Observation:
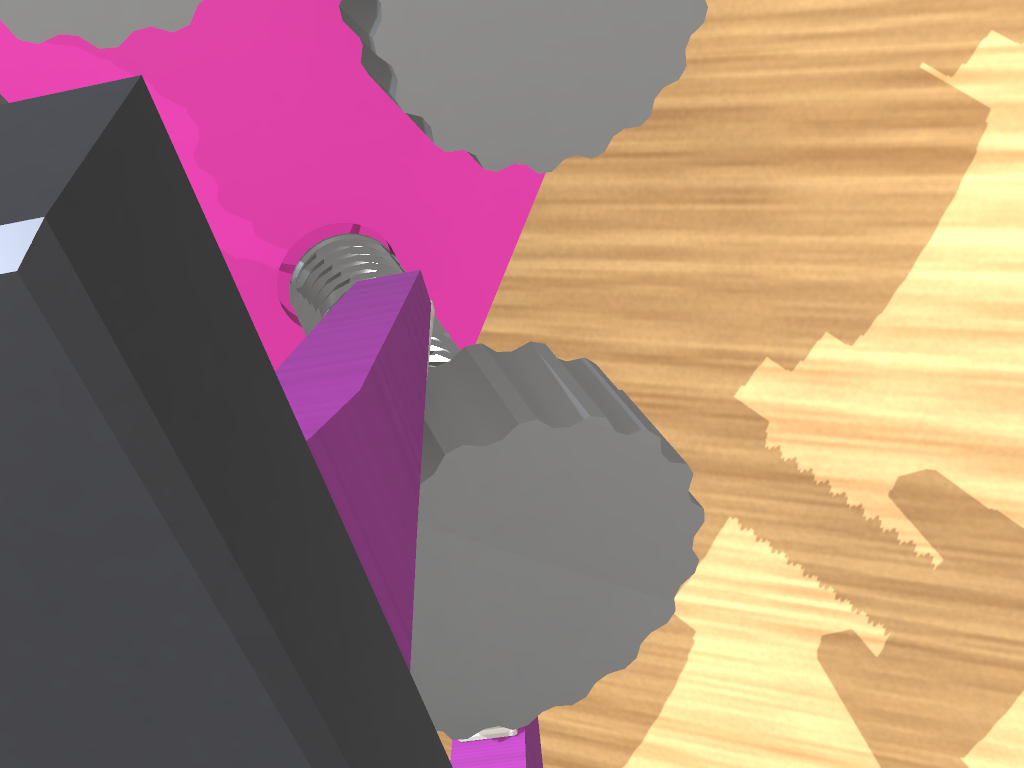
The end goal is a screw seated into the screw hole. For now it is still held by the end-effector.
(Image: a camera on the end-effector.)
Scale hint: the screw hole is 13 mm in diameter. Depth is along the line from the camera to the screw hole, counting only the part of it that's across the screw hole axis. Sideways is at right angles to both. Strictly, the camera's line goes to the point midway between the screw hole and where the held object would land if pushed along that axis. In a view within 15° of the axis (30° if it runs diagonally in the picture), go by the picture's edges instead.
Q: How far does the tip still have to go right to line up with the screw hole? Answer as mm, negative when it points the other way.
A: 0
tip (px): (344, 283)
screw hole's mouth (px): (338, 280)
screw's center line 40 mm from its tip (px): (479, 515)
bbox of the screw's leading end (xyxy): [289, 232, 397, 331]
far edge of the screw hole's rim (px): (365, 325)
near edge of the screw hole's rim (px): (310, 231)
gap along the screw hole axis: 1 mm
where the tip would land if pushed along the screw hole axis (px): (342, 278)
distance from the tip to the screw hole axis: 0 mm
